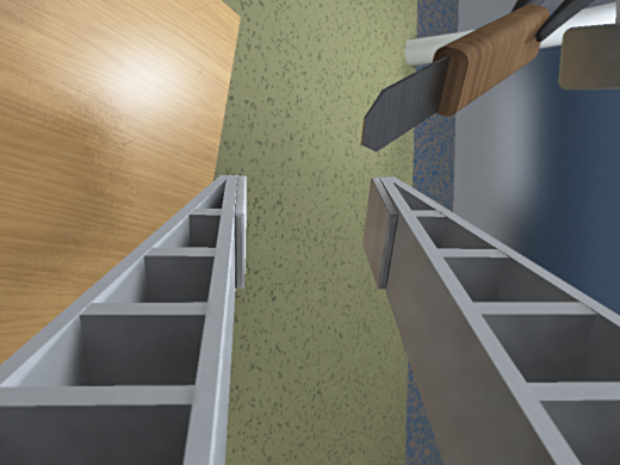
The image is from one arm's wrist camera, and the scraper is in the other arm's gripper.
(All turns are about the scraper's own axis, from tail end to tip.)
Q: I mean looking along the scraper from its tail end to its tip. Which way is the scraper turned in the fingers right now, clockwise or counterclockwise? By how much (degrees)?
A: Counterclockwise, 18°
